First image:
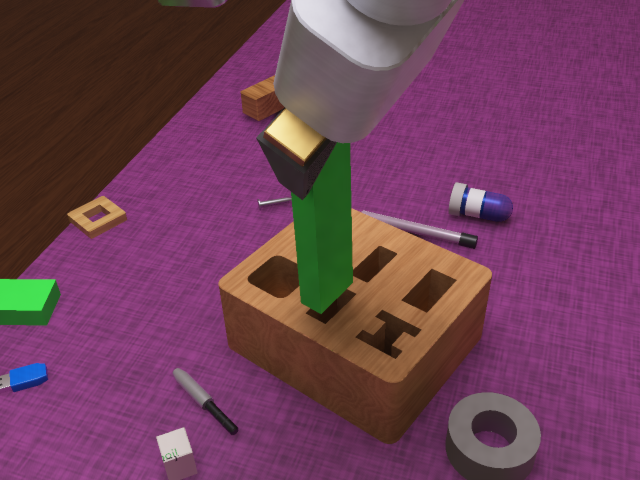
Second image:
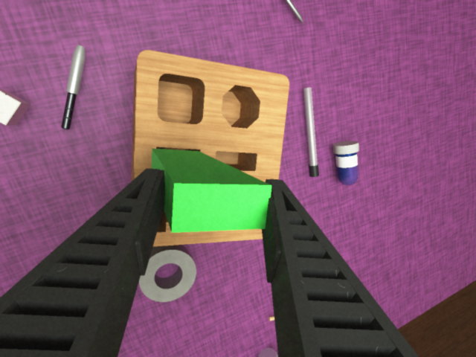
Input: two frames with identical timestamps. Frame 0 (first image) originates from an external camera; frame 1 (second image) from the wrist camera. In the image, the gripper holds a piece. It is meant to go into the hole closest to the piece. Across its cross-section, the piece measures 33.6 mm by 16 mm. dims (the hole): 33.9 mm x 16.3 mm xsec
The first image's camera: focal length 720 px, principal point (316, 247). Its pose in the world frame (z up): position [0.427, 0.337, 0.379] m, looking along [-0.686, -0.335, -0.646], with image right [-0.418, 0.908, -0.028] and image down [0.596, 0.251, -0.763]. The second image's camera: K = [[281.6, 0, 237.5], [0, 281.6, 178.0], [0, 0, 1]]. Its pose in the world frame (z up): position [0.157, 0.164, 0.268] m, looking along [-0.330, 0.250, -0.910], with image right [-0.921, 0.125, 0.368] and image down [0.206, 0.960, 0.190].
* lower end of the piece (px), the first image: (327, 292)
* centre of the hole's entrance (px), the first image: (331, 303)
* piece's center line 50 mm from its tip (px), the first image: (324, 232)
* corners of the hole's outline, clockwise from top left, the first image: (305, 313), (336, 283), (356, 294), (325, 324)
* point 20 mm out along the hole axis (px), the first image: (330, 280)
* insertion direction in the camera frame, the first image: [0.03, 0.76, 0.65]
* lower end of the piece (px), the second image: (175, 160)
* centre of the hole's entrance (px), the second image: (178, 158)
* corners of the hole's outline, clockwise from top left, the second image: (156, 146), (200, 149), (199, 169), (155, 168)
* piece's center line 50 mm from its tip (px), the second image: (187, 172)
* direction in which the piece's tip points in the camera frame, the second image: [-0.34, -0.19, 0.92]
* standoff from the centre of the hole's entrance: 12.8 mm
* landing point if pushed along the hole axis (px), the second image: (173, 158)
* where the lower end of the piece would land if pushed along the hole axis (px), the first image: (327, 307)
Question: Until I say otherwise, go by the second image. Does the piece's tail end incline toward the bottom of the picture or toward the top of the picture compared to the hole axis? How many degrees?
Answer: 0°
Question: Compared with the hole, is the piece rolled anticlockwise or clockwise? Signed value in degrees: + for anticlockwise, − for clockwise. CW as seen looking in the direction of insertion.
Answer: 0
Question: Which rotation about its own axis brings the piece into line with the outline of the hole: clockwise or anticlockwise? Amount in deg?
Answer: 0°
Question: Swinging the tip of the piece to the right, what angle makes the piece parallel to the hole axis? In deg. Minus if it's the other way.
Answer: -2
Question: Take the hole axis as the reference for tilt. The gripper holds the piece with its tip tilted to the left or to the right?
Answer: The tip is tilted to the right.
